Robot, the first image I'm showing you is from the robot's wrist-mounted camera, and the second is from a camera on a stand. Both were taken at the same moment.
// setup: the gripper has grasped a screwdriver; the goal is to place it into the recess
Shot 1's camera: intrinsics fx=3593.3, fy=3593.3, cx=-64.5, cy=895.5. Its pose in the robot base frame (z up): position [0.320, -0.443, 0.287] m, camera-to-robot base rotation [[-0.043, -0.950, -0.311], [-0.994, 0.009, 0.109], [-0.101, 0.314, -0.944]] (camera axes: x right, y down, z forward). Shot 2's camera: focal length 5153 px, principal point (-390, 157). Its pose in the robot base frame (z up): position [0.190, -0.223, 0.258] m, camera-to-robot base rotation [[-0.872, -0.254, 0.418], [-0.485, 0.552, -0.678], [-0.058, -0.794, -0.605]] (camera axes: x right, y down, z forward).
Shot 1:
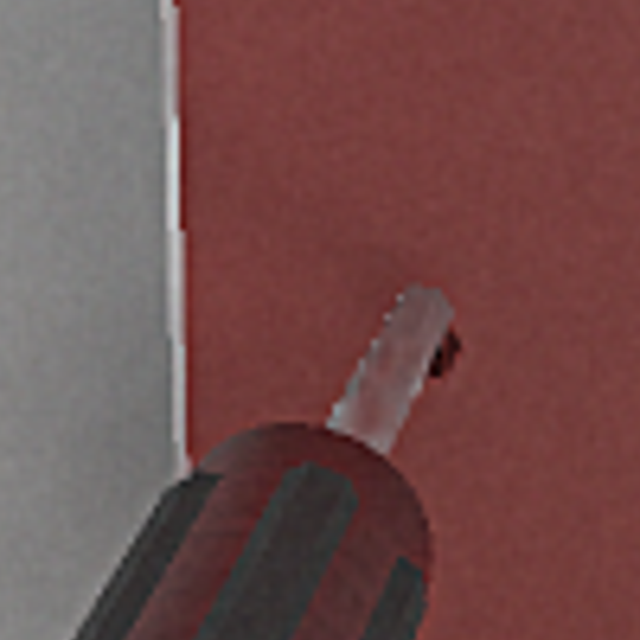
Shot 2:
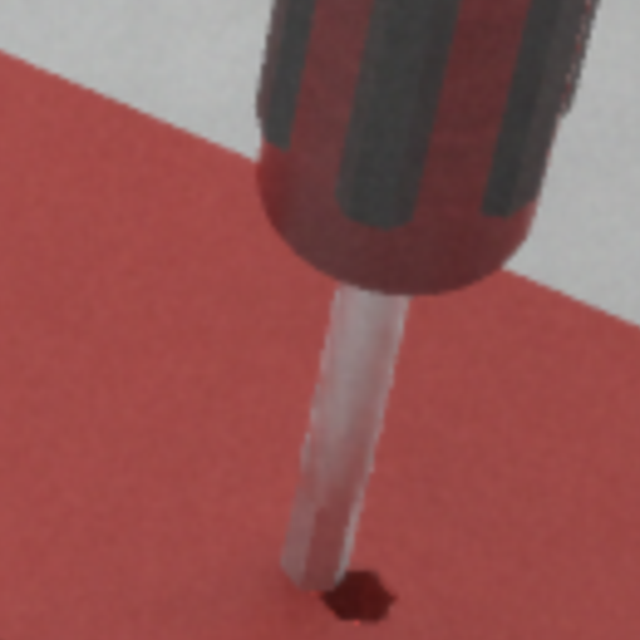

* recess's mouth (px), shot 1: (423, 350)
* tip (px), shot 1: (424, 311)
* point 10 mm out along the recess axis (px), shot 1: (427, 402)
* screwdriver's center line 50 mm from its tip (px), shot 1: (265, 615)
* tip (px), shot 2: (313, 567)
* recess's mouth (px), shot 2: (355, 592)
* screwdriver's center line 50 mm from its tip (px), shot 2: (419, 80)
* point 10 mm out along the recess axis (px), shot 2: (387, 482)
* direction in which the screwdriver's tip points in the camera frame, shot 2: [-0.01, 0.60, 0.80]
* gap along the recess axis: 1 mm
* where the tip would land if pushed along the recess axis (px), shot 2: (312, 573)
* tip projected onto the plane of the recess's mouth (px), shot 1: (423, 308)
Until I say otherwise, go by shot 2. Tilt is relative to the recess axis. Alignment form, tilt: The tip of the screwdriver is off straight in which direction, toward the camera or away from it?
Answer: The tip is off straight by 12° away from the camera.
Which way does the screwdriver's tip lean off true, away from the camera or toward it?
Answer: Away
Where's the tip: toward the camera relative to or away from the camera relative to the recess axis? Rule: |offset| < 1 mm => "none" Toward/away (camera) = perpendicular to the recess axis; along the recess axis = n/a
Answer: none
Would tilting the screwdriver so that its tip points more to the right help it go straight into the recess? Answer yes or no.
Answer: no
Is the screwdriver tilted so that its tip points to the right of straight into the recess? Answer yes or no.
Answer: yes
